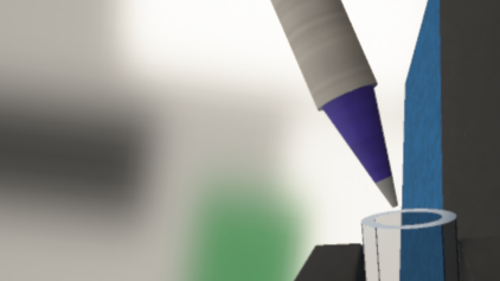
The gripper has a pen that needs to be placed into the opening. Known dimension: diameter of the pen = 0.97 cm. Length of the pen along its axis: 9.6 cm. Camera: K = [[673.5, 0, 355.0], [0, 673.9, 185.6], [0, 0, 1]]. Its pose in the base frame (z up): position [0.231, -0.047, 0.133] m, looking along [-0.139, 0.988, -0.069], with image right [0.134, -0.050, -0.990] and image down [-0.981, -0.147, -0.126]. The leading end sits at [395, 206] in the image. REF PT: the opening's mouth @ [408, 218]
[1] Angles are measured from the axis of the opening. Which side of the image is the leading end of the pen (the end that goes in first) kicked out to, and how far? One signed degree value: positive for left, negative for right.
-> -20°
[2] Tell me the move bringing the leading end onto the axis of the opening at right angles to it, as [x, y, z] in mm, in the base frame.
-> [0.6, 10.6, -2.9]
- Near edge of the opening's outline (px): [409, 225]
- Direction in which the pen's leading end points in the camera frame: [0.40, 0.92, -0.02]
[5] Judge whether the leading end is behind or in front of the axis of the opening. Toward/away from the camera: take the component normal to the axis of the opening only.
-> In front
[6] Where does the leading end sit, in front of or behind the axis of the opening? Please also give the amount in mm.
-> 10.9 mm in front
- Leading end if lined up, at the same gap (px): [406, 193]
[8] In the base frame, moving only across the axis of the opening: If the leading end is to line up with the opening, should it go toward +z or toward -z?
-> -z
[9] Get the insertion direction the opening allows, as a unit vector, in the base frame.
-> [-0.98, 0.00, -0.21]
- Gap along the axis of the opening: 4.0 mm
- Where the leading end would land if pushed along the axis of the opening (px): [397, 233]
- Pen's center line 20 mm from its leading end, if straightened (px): [386, 67]
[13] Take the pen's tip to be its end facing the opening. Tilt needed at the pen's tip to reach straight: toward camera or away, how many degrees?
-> Away, 8°
